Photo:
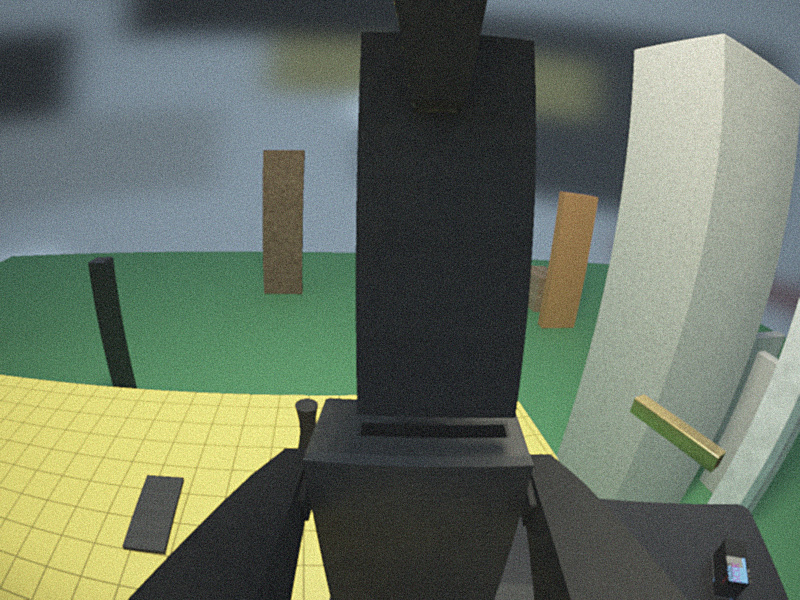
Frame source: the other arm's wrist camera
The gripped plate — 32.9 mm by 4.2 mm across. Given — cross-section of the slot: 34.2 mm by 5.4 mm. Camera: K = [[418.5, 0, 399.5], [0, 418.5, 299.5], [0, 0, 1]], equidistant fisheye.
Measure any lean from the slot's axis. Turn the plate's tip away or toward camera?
away

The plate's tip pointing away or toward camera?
toward

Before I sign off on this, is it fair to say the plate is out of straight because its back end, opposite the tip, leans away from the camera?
Yes

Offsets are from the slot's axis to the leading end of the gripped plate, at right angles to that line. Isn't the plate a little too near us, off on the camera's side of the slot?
Yes

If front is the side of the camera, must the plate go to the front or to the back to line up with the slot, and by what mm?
To the back, 6 mm.

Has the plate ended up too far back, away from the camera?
No
